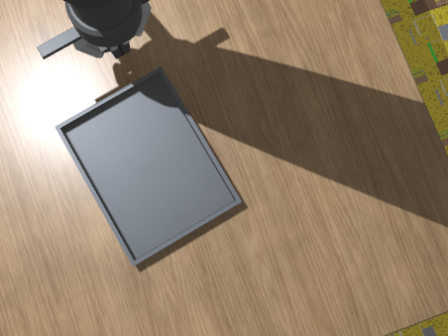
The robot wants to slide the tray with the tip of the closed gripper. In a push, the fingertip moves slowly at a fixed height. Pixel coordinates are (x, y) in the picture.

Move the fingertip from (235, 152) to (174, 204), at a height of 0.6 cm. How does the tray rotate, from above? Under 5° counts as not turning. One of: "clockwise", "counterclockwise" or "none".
clockwise
